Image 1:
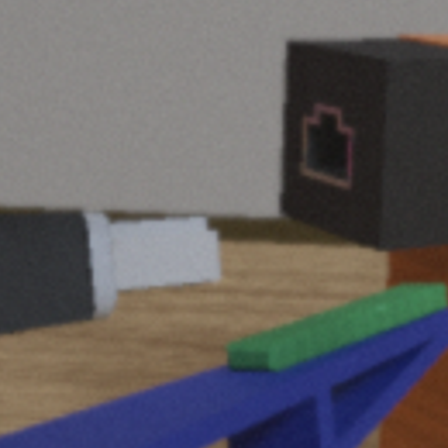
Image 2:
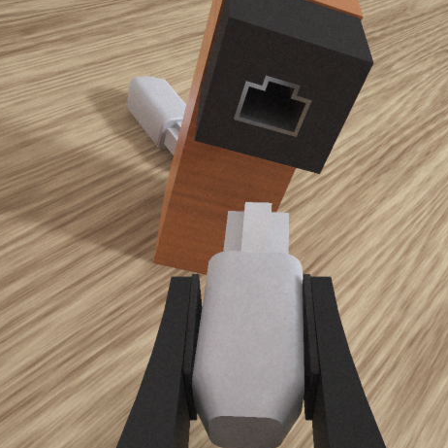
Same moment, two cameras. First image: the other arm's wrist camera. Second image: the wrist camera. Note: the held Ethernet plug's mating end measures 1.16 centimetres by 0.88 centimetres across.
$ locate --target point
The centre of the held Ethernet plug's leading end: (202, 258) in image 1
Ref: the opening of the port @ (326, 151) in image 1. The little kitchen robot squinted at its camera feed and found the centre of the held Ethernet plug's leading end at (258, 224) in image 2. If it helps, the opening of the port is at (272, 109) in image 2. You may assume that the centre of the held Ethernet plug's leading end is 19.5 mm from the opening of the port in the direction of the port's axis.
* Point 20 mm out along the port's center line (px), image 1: (198, 159)
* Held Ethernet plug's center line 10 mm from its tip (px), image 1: (131, 265)
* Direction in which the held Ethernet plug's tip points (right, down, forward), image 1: [0.81, -0.01, 0.59]
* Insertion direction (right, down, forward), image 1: [0.78, -0.02, 0.63]
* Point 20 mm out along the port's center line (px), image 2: (274, 168)
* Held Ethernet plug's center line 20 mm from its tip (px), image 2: (253, 299)
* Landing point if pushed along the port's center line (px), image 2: (257, 165)
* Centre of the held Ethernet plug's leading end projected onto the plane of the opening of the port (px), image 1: (327, 245)

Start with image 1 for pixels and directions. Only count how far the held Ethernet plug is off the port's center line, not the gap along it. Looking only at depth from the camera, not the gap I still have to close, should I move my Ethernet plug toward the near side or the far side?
Toward the near side.

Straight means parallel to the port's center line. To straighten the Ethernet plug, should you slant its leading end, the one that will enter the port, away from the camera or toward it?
away

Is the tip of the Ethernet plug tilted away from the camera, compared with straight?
No

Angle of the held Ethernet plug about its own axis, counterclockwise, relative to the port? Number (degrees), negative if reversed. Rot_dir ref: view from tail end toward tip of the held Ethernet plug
+17

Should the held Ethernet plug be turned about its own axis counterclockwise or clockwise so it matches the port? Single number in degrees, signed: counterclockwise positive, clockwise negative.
-17
